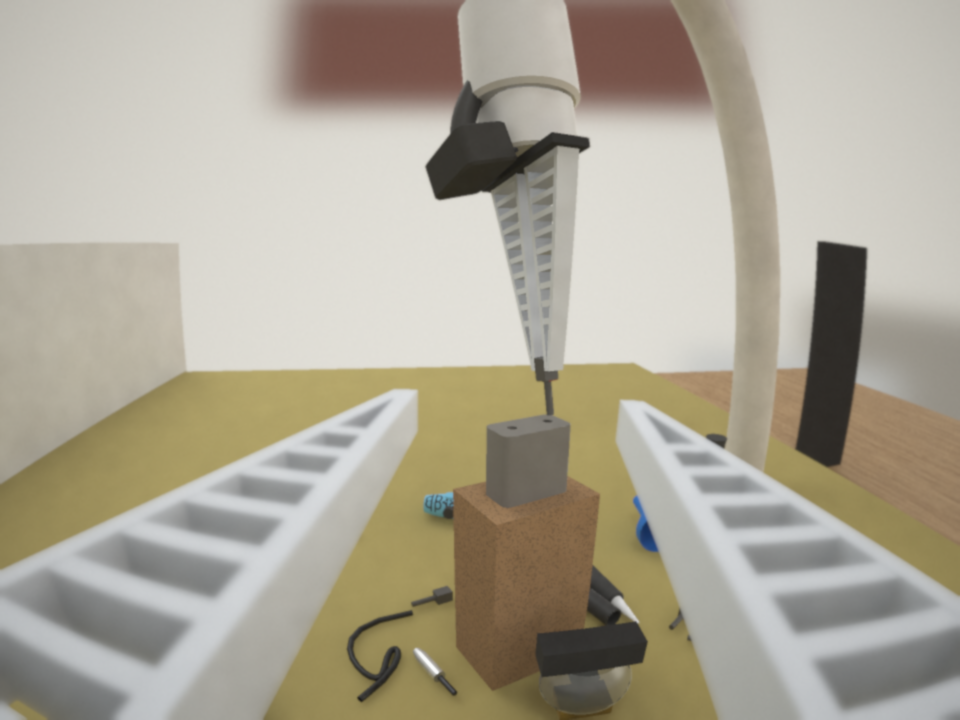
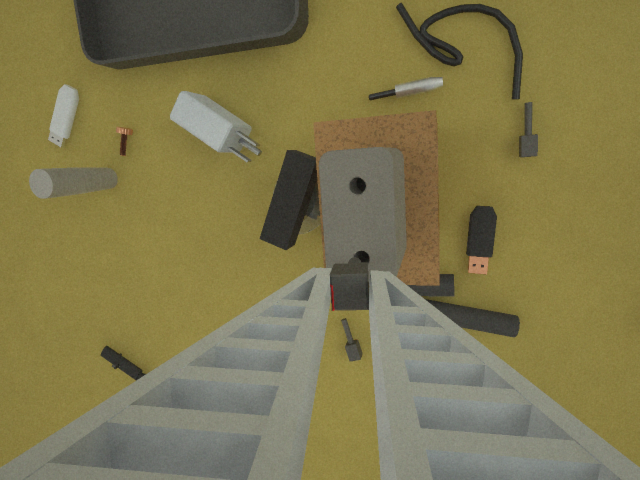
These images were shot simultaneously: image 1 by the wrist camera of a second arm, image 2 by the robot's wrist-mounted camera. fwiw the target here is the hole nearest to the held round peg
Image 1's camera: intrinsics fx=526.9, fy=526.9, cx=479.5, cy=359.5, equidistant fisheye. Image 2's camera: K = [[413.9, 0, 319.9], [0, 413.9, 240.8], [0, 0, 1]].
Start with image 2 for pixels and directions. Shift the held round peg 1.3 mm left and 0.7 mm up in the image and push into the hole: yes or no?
No. That move goes the wrong way. Swing the held round peg's rear end 8.6° left and 3.0° down in the image, pivoting on its leading end. Move the held round peg 1.3 mm right and 0.7 mm up in the image. Then push it straight in.
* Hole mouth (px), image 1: (547, 420)
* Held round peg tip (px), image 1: (550, 414)
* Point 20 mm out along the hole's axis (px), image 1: (549, 386)
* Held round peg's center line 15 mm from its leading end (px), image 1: (548, 387)
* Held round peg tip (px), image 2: (354, 263)
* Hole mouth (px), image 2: (361, 258)
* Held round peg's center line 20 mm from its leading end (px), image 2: (351, 279)
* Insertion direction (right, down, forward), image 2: [0.27, -0.21, 0.94]
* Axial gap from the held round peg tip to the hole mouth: 4.0 mm
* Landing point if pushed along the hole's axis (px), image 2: (357, 260)
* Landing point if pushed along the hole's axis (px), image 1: (550, 421)
